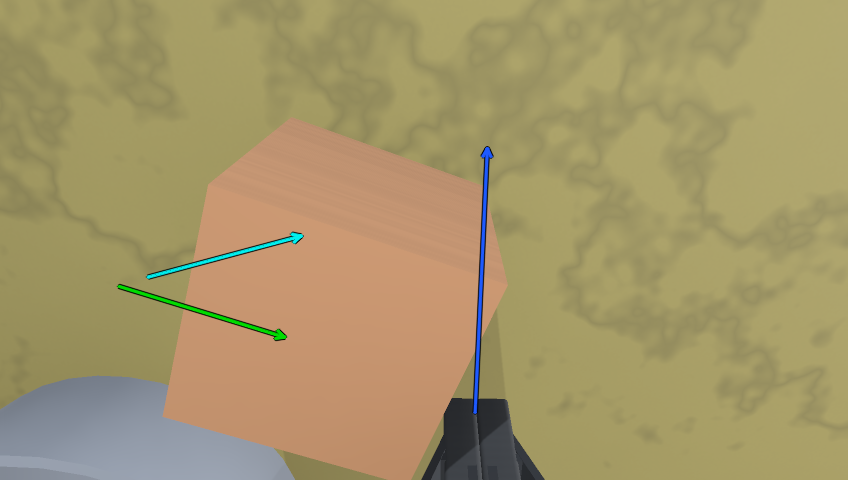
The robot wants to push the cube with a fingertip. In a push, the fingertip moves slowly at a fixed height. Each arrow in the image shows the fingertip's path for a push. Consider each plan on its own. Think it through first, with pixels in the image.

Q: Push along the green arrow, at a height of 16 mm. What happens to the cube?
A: Center of mass: (345, 286)
Path: (119, 286) to (284, 337)
Looking along the push, its line passes 24 mm right of the center of mass.
Pushing on the right turns it counterclockwise.
Answer: It slides, and turns counterclockwise by about 35° (seen from above).

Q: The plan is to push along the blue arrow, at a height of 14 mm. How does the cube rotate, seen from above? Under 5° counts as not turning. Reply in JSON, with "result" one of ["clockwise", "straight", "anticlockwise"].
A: Center of mass: (345, 286)
Path: (475, 412) to (487, 148)
Looking along the push, its line passes 29 mm right of the center of mass.
Pushing on the right turns it counterclockwise.
Answer: {"result": "anticlockwise"}
